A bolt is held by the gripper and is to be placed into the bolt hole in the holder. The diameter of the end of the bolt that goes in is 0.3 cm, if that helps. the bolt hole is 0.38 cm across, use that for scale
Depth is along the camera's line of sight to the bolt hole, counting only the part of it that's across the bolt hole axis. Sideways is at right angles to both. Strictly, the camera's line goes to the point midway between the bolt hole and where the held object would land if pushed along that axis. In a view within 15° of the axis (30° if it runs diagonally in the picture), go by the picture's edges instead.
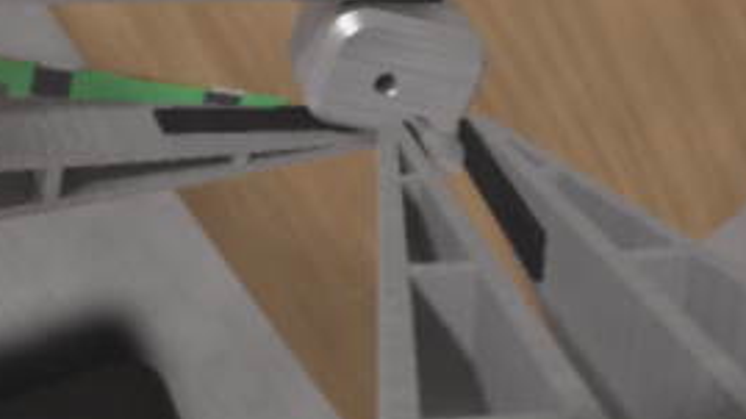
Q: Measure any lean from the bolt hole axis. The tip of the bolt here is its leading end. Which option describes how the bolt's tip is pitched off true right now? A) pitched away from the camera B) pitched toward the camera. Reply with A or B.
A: A
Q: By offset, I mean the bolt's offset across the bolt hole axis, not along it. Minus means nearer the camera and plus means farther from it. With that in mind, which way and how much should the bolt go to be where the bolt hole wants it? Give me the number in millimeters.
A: -1.0 mm
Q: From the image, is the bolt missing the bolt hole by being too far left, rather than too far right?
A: No
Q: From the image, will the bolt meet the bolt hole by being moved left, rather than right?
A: Yes
